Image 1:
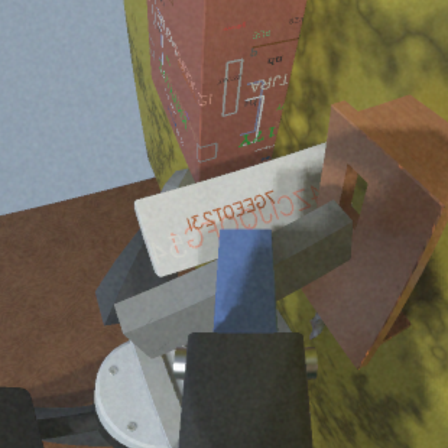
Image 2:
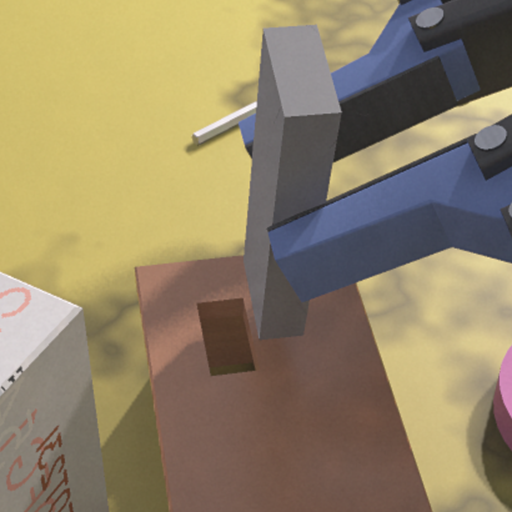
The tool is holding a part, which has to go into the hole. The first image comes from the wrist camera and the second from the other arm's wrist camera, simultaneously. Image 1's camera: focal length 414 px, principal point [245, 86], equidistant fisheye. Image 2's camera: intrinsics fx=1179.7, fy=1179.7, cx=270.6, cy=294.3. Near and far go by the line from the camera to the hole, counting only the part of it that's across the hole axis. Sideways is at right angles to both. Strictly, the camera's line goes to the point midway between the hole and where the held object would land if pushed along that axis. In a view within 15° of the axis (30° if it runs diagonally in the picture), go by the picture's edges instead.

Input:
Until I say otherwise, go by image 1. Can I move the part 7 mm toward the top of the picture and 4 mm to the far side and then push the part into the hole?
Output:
Not yet. Tilt the part's tail end 6.3° toward the top of the picture and 8.1° to the near side, pivoting on its tip. Then make that move, and slide it straight in.
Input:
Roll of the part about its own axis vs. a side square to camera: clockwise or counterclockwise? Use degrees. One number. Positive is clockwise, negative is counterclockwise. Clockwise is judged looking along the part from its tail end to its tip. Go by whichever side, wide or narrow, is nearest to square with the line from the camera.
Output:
-28.6
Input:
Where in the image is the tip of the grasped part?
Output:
[342, 230]
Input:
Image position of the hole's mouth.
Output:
[351, 198]
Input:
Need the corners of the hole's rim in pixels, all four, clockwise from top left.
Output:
[347, 162], [368, 183], [355, 230], [337, 210]
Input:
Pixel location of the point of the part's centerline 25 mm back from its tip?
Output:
[251, 280]
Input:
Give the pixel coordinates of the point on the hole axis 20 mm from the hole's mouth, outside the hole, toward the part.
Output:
[286, 224]
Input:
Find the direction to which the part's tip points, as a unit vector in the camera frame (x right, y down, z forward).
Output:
[0.89, -0.37, 0.28]
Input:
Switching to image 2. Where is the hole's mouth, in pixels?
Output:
[227, 335]
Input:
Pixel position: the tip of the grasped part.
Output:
[272, 297]
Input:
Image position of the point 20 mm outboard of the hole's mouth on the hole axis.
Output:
[226, 254]
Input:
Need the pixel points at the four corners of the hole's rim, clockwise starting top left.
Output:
[196, 303], [243, 297], [259, 370], [210, 376]
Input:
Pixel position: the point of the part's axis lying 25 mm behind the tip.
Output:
[284, 207]
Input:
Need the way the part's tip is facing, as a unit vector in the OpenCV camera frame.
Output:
[-0.07, 0.57, 0.82]
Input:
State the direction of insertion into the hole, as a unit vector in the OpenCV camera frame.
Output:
[-0.02, 0.71, 0.71]
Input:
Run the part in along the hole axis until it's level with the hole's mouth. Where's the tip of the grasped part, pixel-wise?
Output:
[271, 330]
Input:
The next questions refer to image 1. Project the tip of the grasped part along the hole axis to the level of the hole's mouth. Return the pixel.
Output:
[370, 218]
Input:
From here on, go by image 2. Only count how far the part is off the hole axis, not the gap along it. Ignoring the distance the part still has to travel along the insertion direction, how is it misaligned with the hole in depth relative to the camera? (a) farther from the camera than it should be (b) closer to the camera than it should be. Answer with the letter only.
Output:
a
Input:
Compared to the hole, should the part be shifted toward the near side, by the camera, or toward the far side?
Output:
Toward the near side, 1 mm.
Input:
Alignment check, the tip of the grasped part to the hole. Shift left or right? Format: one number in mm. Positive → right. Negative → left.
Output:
-8
